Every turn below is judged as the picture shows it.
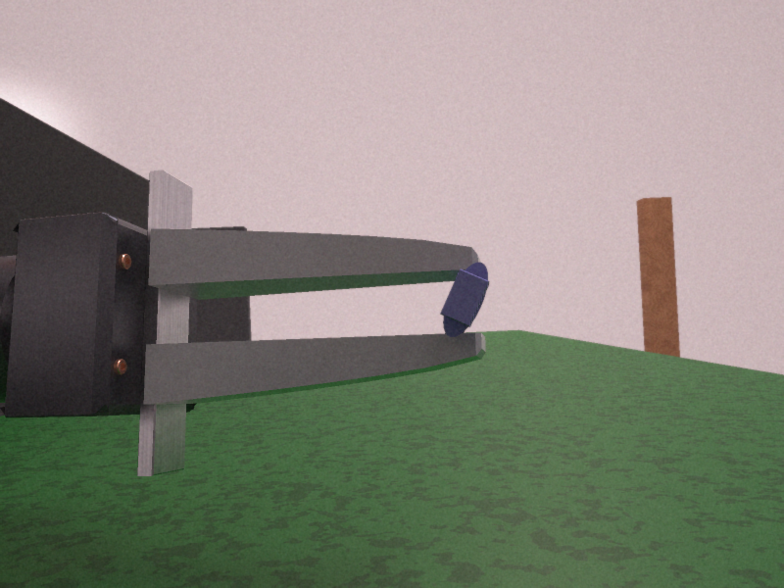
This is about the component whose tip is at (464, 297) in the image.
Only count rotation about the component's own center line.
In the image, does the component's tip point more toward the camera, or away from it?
toward
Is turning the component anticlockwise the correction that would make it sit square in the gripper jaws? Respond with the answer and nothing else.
yes
